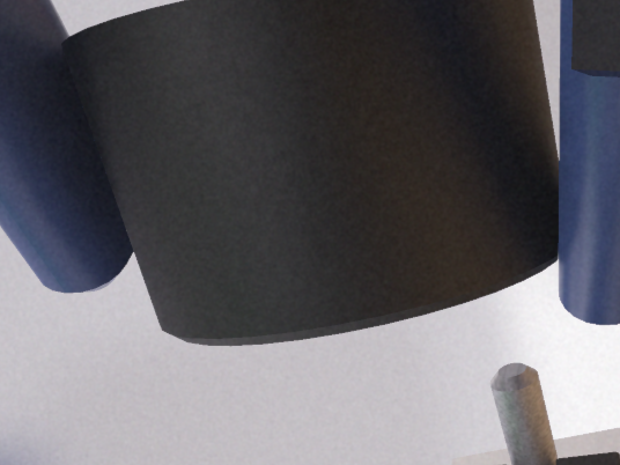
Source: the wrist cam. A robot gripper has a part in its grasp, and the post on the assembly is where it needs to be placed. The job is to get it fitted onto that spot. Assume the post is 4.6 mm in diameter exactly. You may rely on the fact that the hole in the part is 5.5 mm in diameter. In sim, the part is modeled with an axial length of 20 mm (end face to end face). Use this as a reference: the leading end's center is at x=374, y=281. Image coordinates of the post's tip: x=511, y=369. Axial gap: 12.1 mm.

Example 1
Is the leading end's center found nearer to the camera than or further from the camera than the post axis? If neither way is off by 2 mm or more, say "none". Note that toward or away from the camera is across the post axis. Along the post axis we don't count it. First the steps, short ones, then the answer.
Leading end at x=374, y=281, post at x=511, y=369
Gap along the axis ≈ 12.1 mm
Pushed straight on, it lands at x=414, y=404
Its miss has a component of 6.6 px nearer to the camera
Scale that way ≈ 5.05 px/mm
Offset = 6.6 / 5.05 = 1.3 mm
=> none

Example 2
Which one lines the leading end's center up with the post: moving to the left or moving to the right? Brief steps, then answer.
Leading end at x=374, y=281, post at x=511, y=369
Gap along the axis ≈ 12.1 mm
Pushed straight on, it lands at x=414, y=404
Its miss has a component of 103.0 px to the left
Scale that way ≈ 10.93 px/mm
Offset = 103.0 / 10.93 = 9.4 mm
=> right

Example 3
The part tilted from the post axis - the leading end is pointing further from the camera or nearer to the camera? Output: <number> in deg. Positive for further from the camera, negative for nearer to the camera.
-9

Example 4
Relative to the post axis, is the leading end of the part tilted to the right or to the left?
left

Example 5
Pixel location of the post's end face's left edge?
x=497, y=373

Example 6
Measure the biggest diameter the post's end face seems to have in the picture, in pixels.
29

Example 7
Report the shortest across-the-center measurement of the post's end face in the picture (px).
13

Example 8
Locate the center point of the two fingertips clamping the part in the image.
x=351, y=267

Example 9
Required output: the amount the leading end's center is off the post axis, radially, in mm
9.5
